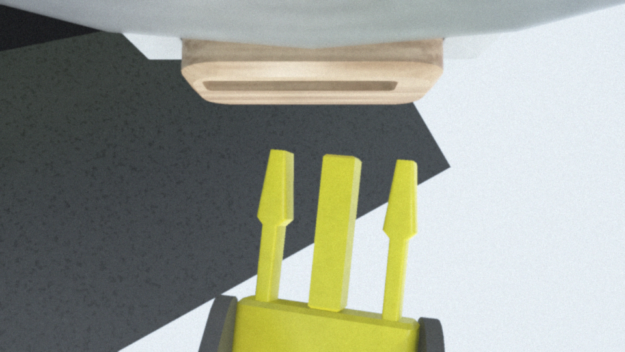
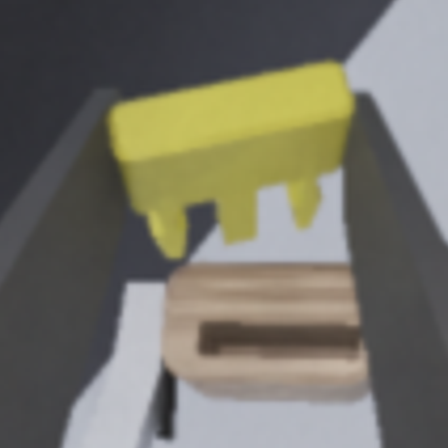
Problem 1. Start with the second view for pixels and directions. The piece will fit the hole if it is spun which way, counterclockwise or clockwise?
clockwise
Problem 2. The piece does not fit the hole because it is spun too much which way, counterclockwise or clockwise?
counterclockwise
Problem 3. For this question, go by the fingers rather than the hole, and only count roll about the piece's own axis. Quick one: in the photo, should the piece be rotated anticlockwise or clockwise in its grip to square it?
It should be rotated clockwise in its grip.
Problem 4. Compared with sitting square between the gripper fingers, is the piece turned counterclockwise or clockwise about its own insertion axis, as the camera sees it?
Counterclockwise
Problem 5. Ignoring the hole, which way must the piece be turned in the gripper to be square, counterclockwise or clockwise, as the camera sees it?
It must be turned clockwise in the gripper.
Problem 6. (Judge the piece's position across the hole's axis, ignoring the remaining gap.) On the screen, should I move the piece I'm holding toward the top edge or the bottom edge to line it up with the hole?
bottom
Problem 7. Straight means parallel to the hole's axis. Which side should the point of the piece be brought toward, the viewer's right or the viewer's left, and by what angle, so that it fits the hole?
The viewer's right, 6°
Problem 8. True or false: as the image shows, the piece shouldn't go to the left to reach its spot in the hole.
True
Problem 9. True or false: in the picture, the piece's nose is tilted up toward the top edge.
False
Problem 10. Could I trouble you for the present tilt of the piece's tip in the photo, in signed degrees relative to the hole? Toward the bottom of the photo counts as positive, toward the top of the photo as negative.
+3°
